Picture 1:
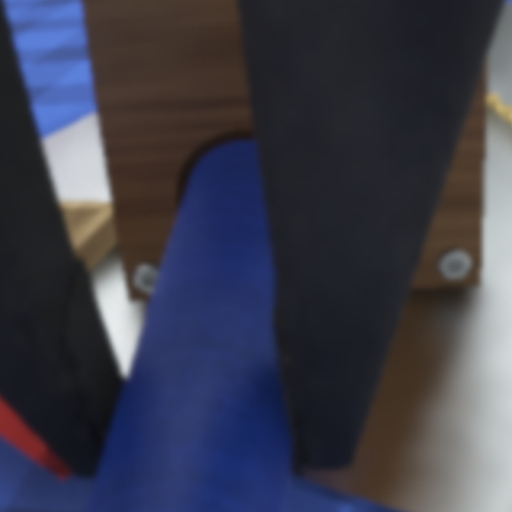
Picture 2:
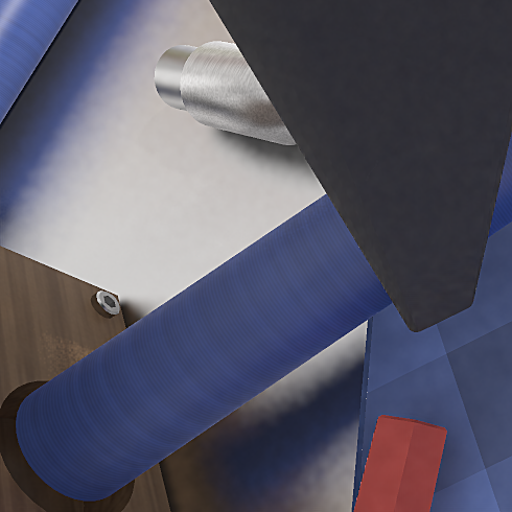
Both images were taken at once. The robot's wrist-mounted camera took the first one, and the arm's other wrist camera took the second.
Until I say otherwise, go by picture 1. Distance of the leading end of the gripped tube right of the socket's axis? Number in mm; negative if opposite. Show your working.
Leading end at (247, 196), socket at (249, 198)
Gap along the axis ≈ 1.9 mm
Pushed straight in, it lands at (247, 192)
Its miss has a component of 2.5 px left
Scale that way ≈ 5.52 px/mm
Offset = 2.5 / 5.52 = 0.5 mm
Answer: -0.5
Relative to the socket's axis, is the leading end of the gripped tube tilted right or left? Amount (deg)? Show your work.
Leading end at (247, 196)
50 mm back along its center line: (217, 347)
If it were straight, that would be at (217, 348)
The difference has a component of 0.1 px right
At about 7.39 px/mm, that's 0.1 / 7.39 = 0.0 mm
Its back end leans asin(0.0 / 50) = 0° that way
Answer: 0°
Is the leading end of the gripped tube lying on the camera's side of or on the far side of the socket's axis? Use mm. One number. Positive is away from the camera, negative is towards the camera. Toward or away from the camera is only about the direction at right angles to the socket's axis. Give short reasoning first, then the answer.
Picture 1: leading end at (247, 196), socket at (249, 198)
Picture 2: leading end at (74, 442), socket at (71, 449)
Let g be the gap along the axis, d the offset away from picture 1's camera, and s the offset to the right in picture 1
s ≈ -0.5 mm
In picture 1 it looks -0.4 mm out along the axis: 0.42 g + 0.91 d = -0.4
In picture 2 it looks 0.9 mm out along the axis: 0.82 g + 0.36 d + 0.45 s = 0.9
Solving: g = 2.0 mm, d = -1.3 mm
Answer: -1.3
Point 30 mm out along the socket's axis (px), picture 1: (233, 278)
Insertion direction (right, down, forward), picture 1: [-0.05, -0.58, 0.81]
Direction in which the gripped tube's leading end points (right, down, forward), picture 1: [-0.05, -0.58, 0.81]
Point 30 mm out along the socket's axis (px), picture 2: (220, 348)
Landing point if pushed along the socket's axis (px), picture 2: (64, 448)
